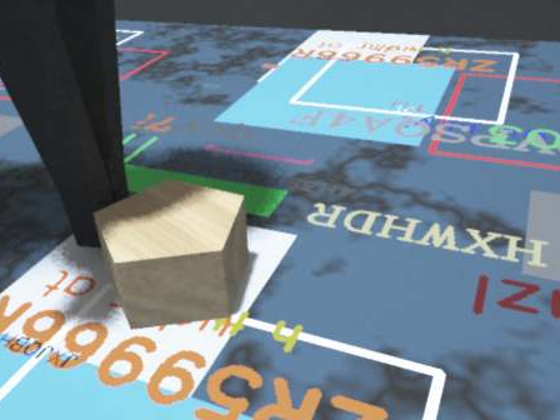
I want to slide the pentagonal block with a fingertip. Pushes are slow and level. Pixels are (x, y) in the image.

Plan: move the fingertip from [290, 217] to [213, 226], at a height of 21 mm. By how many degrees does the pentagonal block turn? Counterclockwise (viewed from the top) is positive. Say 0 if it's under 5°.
0
